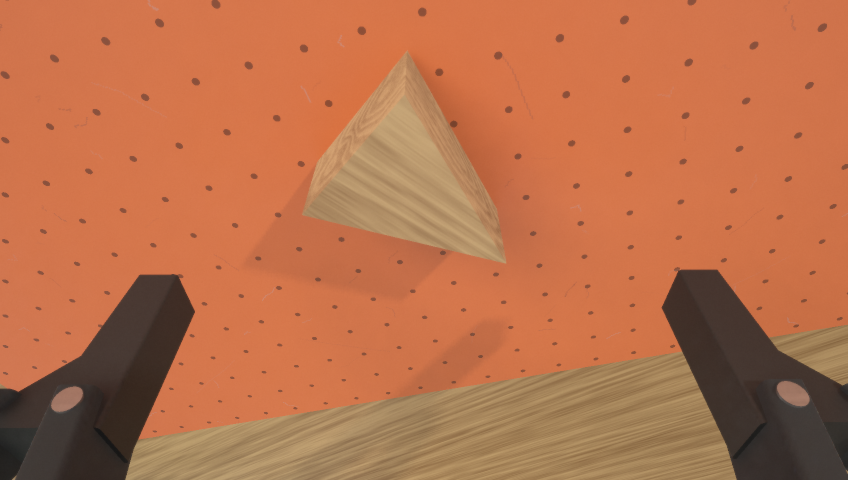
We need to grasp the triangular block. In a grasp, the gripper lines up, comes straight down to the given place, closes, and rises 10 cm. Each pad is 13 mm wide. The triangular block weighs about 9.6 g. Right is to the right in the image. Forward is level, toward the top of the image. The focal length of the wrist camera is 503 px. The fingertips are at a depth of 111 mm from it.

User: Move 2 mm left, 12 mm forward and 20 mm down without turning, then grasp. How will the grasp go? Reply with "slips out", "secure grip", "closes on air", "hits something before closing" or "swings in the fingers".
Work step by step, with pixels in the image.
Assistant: Open fingertips: (192, 196) and (644, 192)
Their height above the table: 9 mm
Way in: clear.
The fingers overlap it by 12 mm from their tips.
Width at the pads: 42 mm
Once gripped, the pads press on it about 10° from head-on.
Weight: about 9.6 g
Center of mass: (408, 170), 7 mm horizontally from the middle of where it's gripped
The pads can hold that.
Answer: secure grip
